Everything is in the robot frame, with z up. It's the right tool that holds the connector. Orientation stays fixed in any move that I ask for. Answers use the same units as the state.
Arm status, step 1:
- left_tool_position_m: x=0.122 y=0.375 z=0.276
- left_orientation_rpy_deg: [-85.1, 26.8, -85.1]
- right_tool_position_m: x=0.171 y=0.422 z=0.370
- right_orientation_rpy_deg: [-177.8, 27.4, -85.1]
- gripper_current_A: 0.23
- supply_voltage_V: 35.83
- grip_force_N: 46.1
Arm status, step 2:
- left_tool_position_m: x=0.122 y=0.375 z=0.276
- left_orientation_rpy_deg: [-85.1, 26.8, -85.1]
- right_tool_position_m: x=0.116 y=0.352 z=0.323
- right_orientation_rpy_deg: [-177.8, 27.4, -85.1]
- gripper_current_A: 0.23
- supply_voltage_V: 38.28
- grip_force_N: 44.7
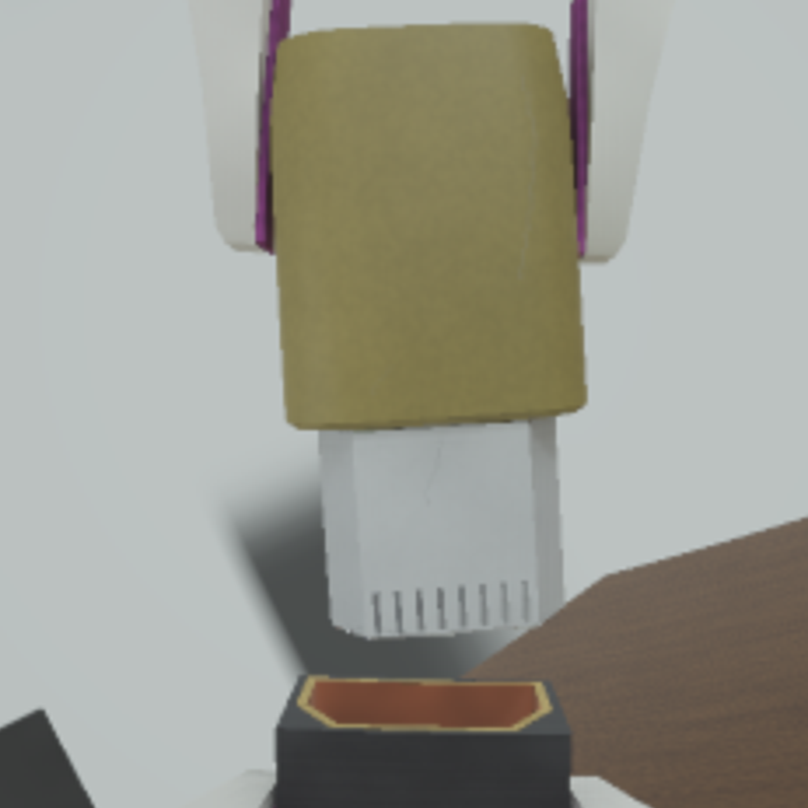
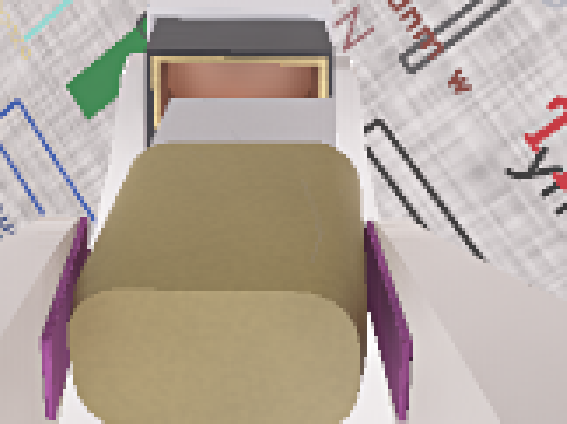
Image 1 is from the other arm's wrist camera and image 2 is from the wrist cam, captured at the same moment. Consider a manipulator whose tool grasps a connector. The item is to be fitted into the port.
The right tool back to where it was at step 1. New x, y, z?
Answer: x=0.171 y=0.422 z=0.370
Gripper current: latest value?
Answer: 0.23 A
